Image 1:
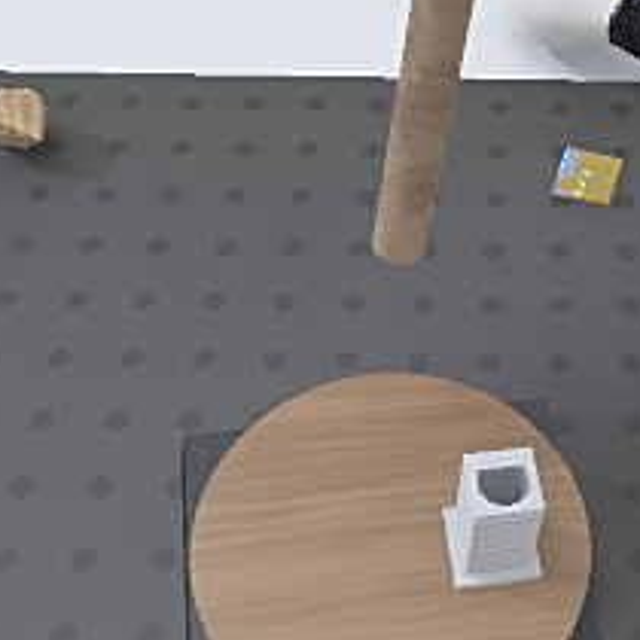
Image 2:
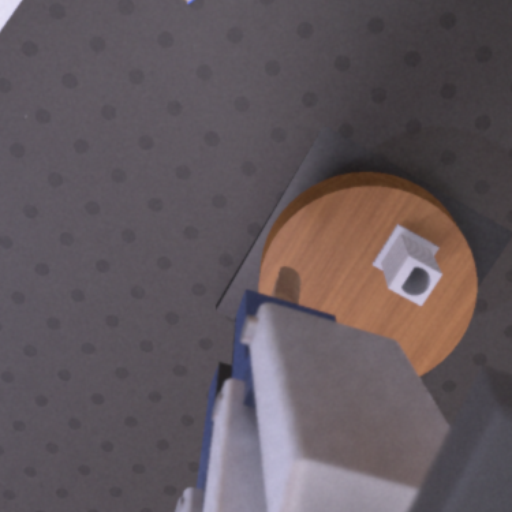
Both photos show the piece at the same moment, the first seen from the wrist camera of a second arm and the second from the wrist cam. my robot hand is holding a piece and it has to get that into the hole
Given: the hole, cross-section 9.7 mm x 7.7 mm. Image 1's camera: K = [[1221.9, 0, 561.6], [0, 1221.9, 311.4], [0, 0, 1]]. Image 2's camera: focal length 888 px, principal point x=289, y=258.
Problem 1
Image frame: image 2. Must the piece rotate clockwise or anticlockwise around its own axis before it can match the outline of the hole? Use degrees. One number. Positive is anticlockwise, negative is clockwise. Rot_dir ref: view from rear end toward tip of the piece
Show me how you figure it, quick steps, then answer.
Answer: Across its tip, its midline runs from x=273, y=278 to x=296, y=286
Matched to the hole, that would run from x=273, y=276 to x=295, y=288
So it's rolled about 10° anticlockwise
Final answer: -10

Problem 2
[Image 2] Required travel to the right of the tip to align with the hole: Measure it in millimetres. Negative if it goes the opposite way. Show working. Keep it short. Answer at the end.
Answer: Tip at x=284, y=282, hole at x=415, y=281
Gap along the axis ≈ 19.4 mm
Pushed straight in, it lands at x=285, y=260
Its miss has a component of 123.9 px to the left
Scale that way ≈ 3.19 px/mm
Offset = 123.9 / 3.19 = 38.8 mm
Final answer: 38.8

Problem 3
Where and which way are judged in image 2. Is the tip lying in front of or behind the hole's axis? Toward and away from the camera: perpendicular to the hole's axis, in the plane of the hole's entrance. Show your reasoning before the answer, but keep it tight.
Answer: Image 2: tip at x=284, y=282, hole at x=415, y=281
Image 1: tip at x=398, y=246, hole at x=503, y=481
Let g be the gap along the axis, d the offset away from image 2's camera, and s the offset to the right in image 2
s ≈ -38.9 mm
In image 2 it looks -12.9 mm out along the axis: 0.38 g + 0.91 d + 0.17 s = -12.9
In image 1 it looks 37.6 mm out along the axis: 0.49 g - 0.76 d - 0.43 s = 37.6
Solving: g = 19.3 mm, d = -15.0 mm
Final answer: In front

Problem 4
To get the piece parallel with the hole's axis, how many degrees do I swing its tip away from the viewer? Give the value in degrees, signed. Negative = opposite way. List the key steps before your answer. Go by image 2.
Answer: If it were straight, the piece would be seen about 21° from end-on
It's seen about 12° from end-on
Its rear end leans 21 - 12 = 9° toward the viewer, so its tip points away from the viewer
Final answer: -9

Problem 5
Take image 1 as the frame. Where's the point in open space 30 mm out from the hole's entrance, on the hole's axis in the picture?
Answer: x=521, y=389

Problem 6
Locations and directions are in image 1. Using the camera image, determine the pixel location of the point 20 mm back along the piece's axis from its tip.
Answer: x=414, y=161

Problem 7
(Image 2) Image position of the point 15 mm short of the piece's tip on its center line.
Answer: x=282, y=293

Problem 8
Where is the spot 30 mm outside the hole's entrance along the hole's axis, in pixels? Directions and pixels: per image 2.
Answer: x=429, y=318

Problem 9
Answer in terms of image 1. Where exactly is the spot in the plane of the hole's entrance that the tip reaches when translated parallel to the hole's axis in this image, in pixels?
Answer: x=396, y=310

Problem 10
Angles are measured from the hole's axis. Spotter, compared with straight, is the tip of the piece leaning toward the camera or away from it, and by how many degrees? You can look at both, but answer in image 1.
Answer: Toward the camera, 7°
